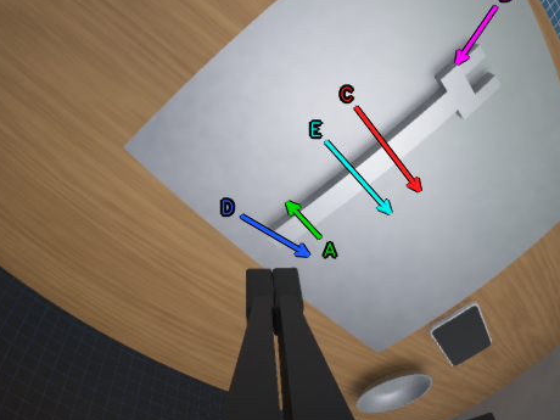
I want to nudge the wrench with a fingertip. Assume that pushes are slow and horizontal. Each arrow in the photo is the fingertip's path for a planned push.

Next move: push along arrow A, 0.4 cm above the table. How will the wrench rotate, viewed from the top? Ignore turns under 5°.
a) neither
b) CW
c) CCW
b
